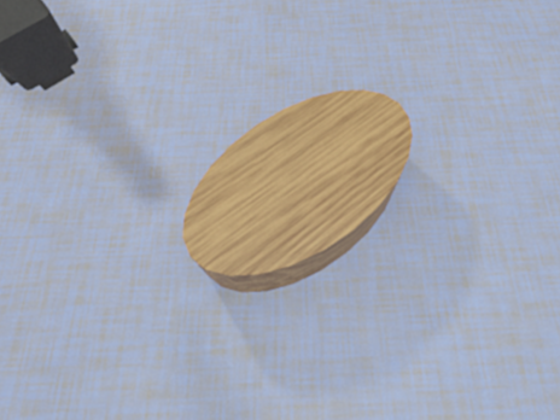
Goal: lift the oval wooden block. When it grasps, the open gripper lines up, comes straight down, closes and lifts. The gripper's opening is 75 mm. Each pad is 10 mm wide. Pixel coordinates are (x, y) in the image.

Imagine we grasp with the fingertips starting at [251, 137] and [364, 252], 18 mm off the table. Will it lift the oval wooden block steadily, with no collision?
Yes.
